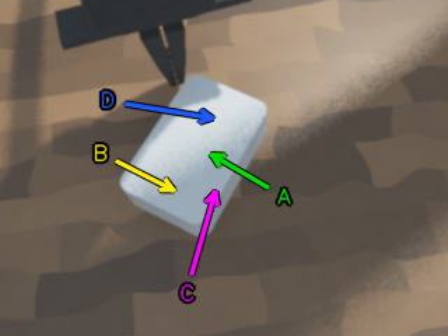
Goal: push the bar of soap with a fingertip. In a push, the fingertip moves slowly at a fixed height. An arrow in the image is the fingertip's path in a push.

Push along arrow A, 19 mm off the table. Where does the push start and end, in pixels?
From (267, 187) to (212, 154)

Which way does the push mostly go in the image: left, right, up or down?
left

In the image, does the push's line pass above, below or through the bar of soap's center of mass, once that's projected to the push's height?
Through it

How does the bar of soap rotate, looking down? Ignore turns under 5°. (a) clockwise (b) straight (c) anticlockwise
b
